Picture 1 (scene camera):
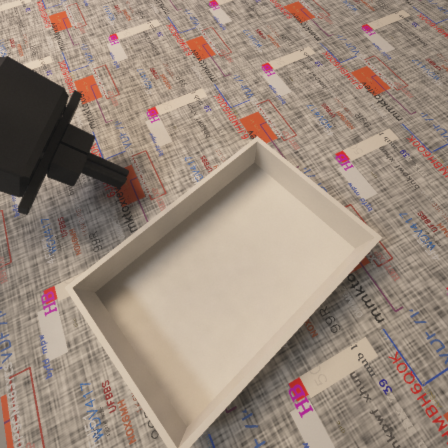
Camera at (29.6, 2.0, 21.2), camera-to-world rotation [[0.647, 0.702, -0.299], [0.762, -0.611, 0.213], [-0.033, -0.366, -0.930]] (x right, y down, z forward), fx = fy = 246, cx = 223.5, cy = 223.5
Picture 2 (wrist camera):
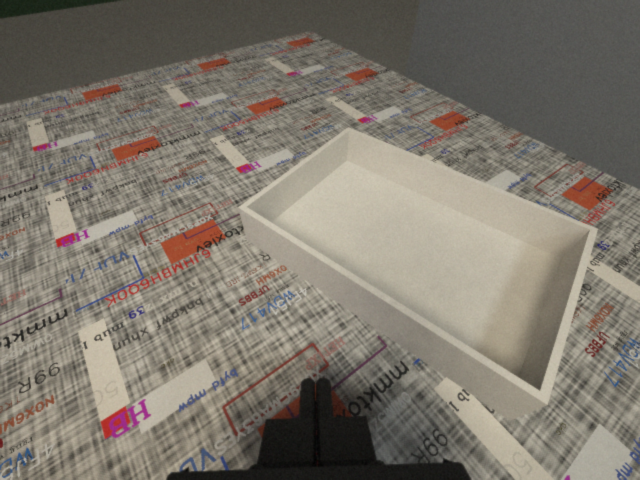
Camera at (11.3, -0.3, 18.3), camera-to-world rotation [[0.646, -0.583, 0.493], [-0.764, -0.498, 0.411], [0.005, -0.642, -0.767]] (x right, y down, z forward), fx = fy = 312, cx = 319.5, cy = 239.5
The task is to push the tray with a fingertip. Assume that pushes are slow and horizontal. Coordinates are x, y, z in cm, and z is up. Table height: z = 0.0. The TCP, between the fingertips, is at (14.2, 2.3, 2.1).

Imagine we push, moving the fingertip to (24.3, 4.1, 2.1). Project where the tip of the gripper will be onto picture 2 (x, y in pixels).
(394, 250)

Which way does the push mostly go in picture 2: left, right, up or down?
up

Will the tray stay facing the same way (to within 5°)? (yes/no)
yes
